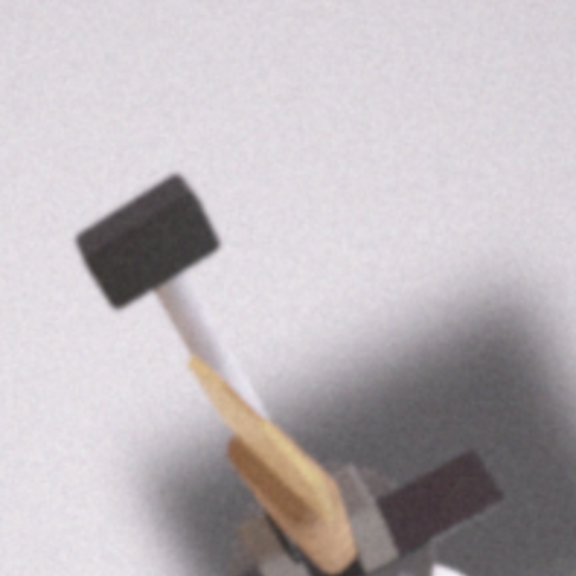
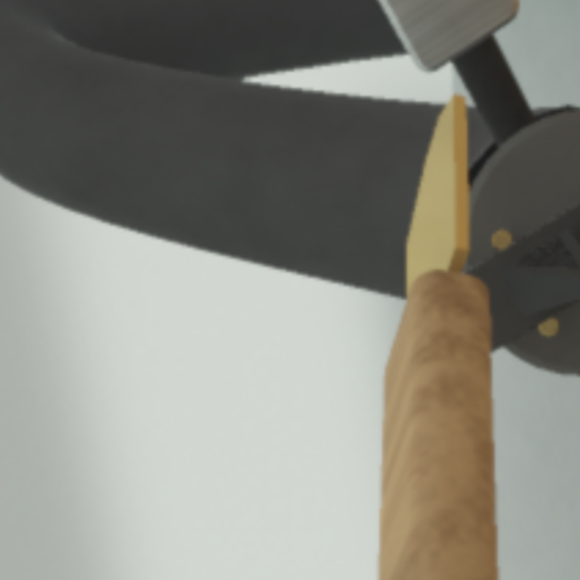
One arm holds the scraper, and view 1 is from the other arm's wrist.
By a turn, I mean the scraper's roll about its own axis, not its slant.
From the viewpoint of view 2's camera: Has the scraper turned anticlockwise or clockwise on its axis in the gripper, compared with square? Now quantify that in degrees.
clockwise, 15°

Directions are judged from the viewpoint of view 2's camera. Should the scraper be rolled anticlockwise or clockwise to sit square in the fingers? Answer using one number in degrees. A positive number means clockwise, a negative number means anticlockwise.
-15
